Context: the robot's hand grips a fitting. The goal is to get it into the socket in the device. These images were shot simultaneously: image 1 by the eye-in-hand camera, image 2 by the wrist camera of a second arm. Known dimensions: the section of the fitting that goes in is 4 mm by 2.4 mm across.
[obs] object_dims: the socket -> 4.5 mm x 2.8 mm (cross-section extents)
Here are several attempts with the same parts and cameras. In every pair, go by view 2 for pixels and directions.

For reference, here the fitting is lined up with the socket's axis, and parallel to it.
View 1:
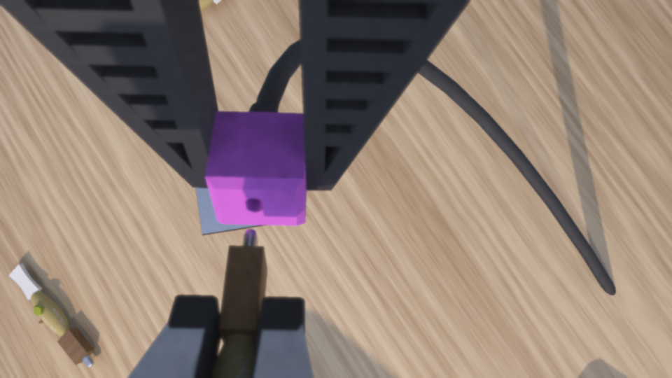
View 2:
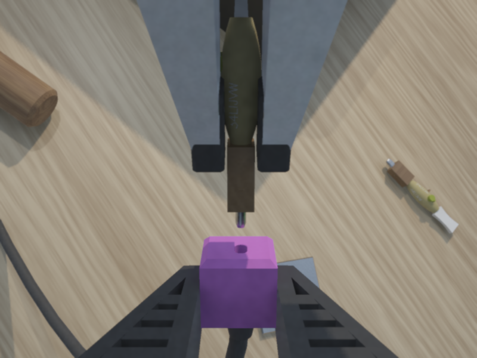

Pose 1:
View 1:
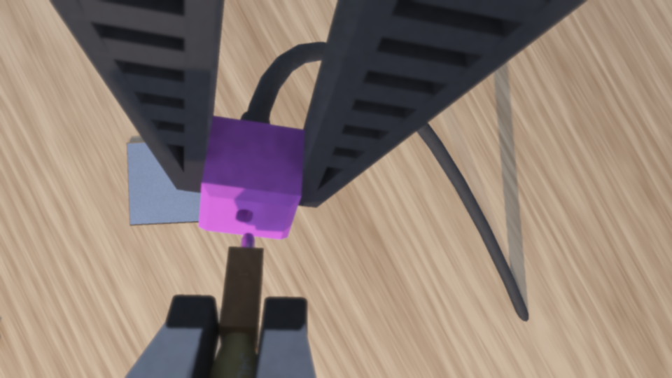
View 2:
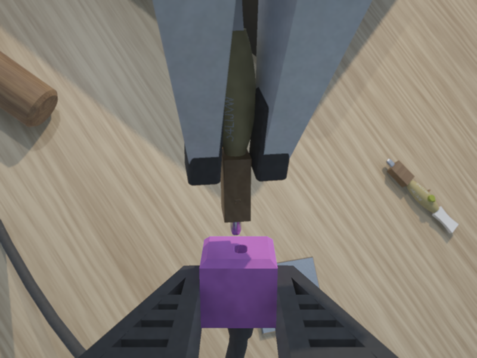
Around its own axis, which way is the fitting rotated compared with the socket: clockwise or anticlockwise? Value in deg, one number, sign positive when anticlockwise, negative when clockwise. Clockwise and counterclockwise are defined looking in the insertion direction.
+7
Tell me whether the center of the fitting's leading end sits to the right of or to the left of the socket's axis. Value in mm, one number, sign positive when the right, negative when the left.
-1.1

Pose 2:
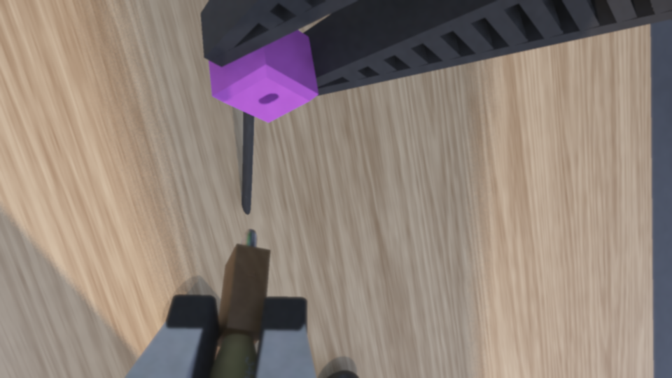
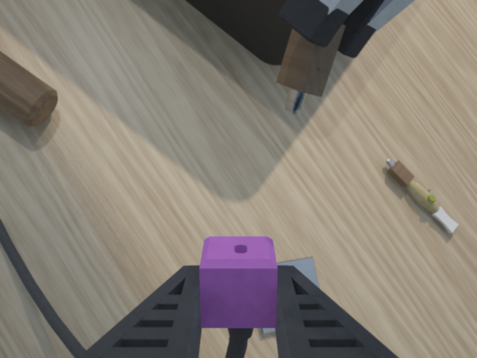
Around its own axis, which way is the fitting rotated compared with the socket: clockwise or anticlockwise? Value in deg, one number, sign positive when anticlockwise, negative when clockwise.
+32
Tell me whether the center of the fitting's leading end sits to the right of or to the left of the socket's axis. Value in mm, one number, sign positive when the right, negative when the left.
+10.2

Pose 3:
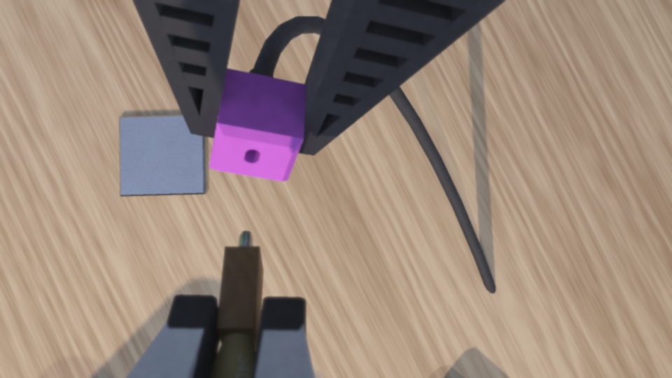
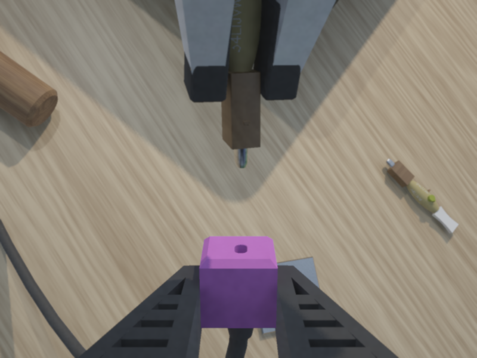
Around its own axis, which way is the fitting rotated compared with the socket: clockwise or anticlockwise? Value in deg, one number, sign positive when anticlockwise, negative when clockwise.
+15
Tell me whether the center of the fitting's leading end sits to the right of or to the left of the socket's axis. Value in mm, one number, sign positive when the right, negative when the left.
+0.1

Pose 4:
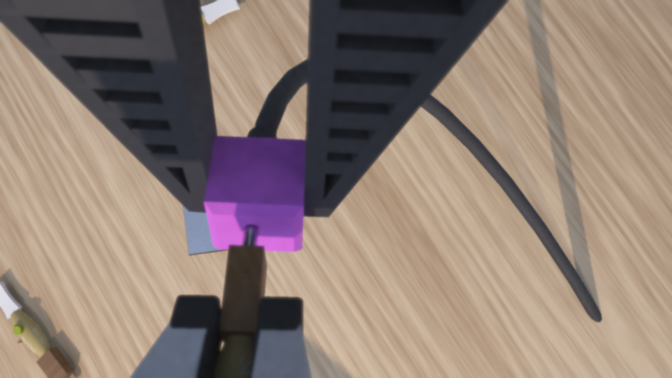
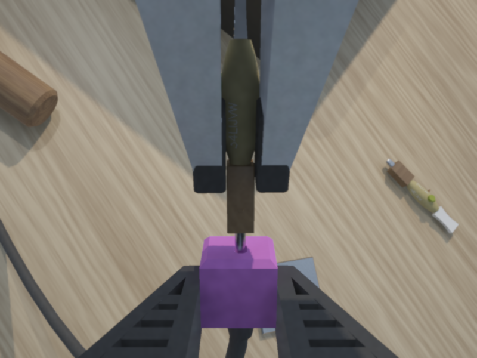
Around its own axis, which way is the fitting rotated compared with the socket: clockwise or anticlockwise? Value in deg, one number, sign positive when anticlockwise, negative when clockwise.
+1
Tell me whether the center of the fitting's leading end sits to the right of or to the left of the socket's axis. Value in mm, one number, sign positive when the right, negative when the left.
-0.1
